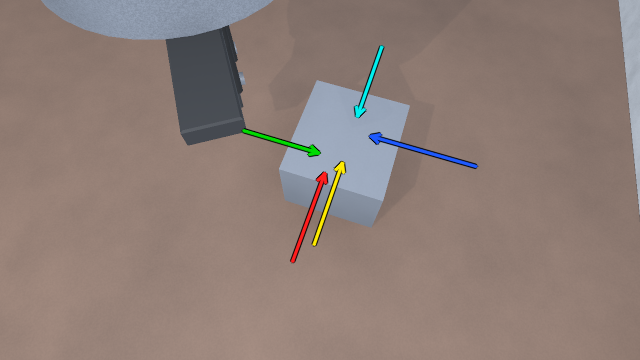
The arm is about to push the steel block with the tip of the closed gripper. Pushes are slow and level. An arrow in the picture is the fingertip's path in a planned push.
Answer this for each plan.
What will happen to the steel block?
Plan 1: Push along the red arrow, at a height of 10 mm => It slides, and turns clockwise by about 35° (seen from above).
